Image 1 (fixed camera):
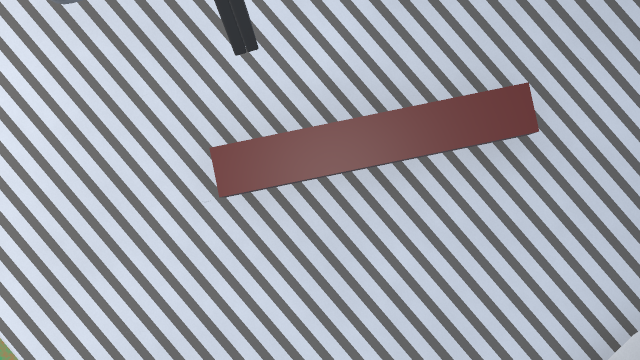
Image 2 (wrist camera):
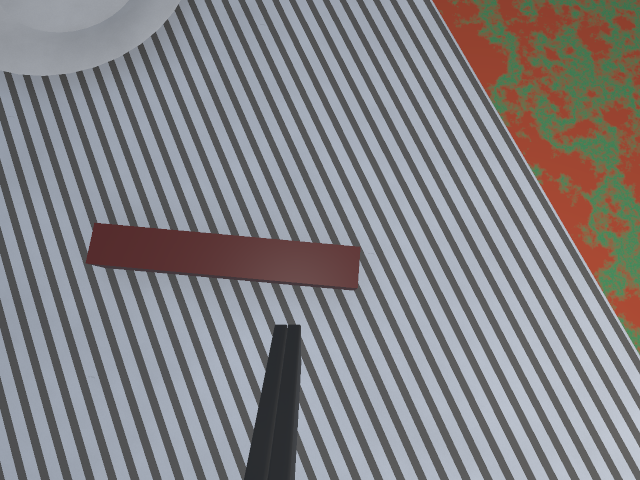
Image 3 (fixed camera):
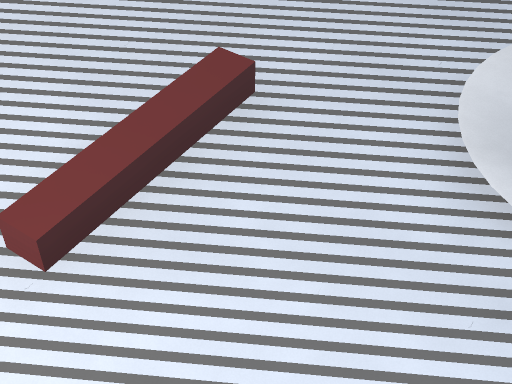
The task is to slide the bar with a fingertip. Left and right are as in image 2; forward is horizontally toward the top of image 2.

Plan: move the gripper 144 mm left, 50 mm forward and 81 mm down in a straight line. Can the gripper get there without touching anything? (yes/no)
yes
